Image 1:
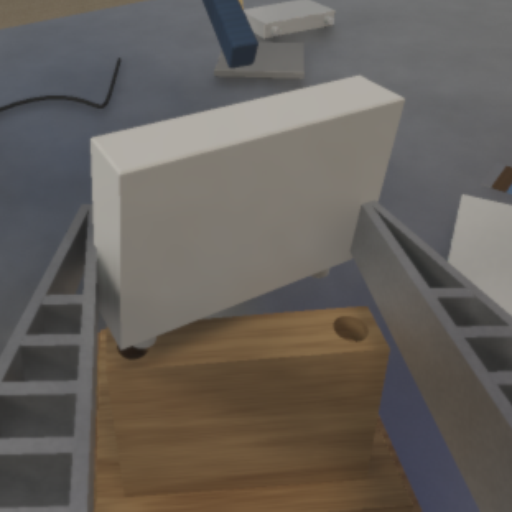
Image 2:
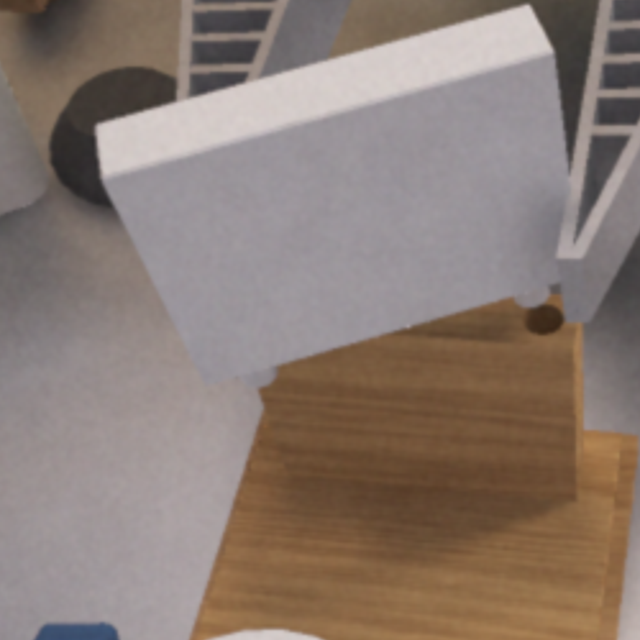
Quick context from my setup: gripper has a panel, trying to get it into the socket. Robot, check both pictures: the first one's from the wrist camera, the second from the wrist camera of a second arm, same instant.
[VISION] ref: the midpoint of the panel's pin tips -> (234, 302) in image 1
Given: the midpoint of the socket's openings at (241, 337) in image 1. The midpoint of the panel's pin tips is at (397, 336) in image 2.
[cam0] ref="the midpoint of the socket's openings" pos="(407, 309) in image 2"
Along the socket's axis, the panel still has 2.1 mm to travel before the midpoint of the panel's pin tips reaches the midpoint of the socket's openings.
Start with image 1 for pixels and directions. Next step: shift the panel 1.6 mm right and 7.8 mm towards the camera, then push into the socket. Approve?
No. Tilt the panel's top 5° left, pivoting on its leading end. Roll it 24° clockwise, as seen from its top. Then make that move, and guide it straight in.
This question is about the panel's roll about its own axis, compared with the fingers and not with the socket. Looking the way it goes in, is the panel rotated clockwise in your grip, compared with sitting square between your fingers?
No
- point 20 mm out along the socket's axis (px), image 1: (242, 265)
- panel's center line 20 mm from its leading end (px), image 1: (243, 232)
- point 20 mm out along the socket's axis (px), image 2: (391, 220)
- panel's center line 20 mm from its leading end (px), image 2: (369, 243)
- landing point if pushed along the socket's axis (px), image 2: (398, 344)
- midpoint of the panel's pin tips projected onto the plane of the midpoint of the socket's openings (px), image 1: (234, 308)
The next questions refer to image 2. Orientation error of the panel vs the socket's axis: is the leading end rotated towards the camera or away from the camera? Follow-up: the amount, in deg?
3° towards
